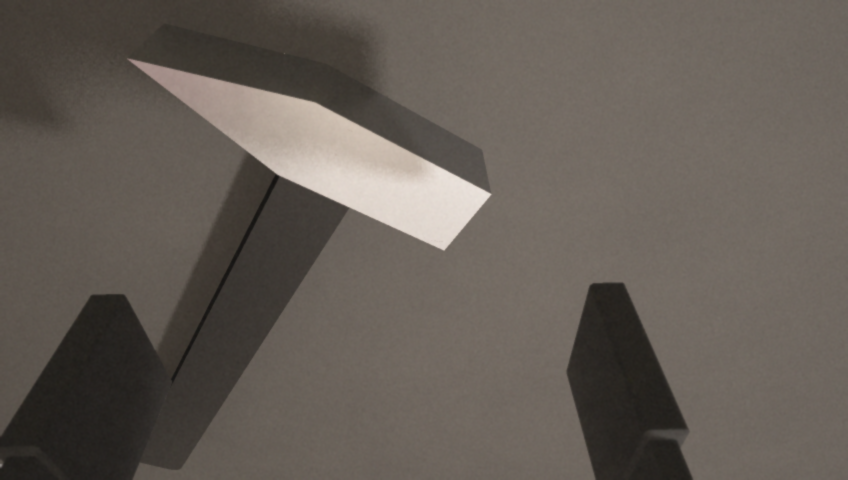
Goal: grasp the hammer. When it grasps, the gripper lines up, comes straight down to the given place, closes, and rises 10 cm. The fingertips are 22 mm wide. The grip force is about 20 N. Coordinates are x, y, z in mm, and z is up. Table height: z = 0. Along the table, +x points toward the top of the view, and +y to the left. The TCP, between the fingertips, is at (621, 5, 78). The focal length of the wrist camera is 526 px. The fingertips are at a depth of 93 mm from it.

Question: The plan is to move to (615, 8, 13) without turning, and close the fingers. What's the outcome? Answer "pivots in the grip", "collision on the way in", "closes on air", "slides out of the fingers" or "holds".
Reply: holds
